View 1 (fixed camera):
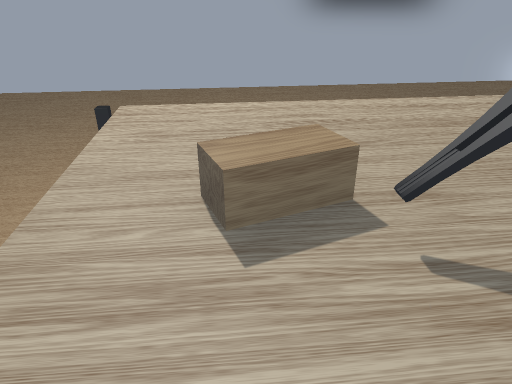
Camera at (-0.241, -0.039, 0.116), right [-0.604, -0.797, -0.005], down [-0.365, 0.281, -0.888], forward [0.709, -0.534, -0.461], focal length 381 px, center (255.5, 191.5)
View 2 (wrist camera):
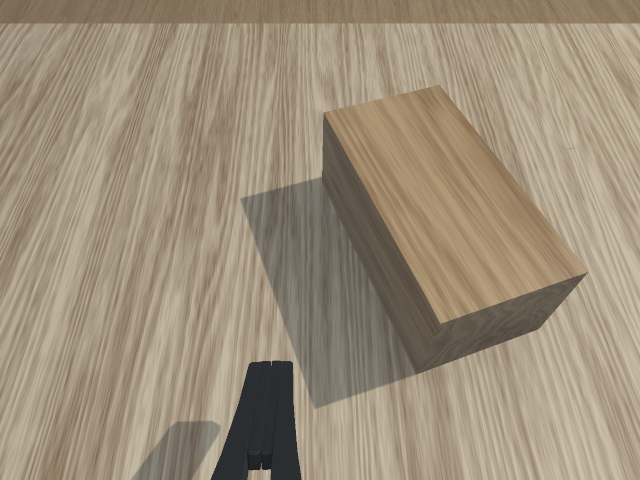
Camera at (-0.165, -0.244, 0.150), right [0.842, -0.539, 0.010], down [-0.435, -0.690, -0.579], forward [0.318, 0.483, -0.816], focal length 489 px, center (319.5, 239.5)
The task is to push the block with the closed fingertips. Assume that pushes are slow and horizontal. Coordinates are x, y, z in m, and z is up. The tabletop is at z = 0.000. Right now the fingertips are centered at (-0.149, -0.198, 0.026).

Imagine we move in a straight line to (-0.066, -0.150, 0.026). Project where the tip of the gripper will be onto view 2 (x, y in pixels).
(403, 142)

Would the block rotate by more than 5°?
Yes.
